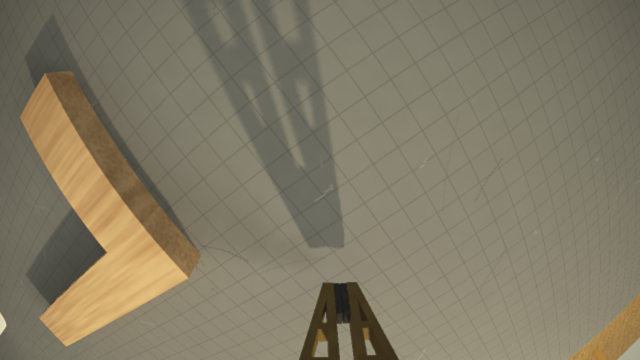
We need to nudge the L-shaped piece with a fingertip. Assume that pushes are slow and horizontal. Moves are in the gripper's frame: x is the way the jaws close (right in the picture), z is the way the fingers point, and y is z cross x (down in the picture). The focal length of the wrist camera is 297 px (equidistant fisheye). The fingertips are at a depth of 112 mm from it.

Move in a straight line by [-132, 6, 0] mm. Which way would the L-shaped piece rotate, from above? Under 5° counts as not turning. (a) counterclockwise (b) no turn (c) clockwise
b

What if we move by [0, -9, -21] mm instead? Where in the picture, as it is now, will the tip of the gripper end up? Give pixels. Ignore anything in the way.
[345, 309]

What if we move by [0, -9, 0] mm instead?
[340, 269]
